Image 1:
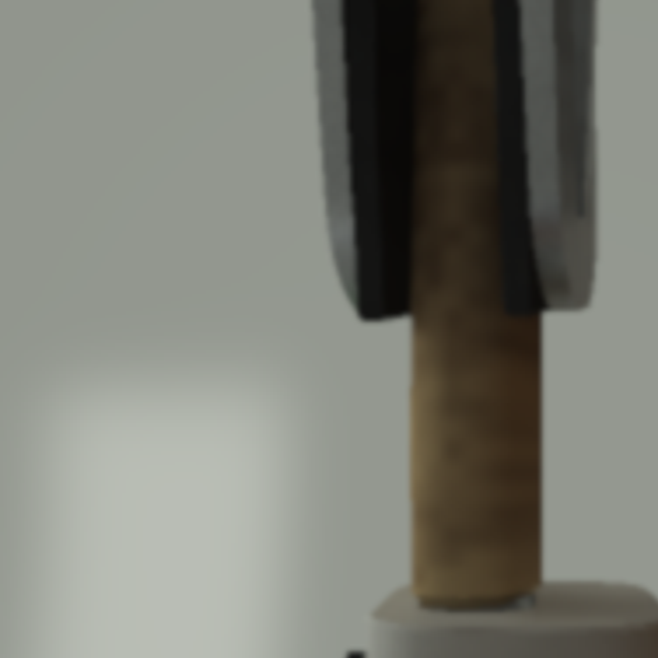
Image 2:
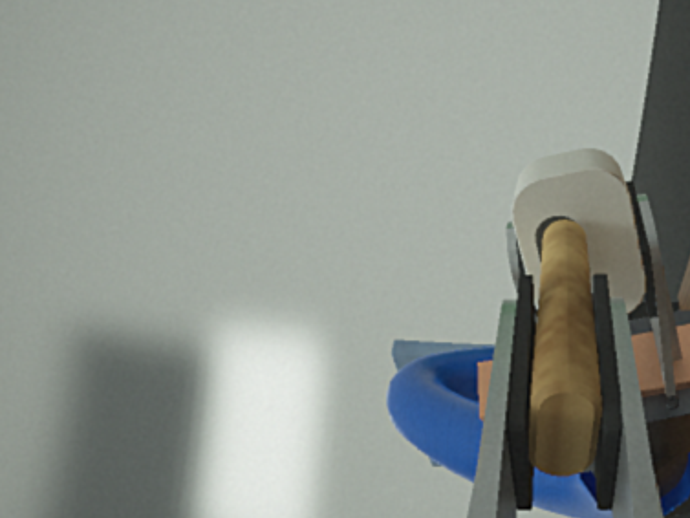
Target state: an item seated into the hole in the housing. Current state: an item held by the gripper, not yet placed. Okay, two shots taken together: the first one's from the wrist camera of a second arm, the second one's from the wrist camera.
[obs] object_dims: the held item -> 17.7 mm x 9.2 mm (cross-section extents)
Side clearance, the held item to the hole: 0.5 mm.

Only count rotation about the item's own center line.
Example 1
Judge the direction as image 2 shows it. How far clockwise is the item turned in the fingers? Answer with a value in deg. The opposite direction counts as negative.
+4.2

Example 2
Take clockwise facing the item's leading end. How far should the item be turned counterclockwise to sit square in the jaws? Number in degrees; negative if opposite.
-4.2
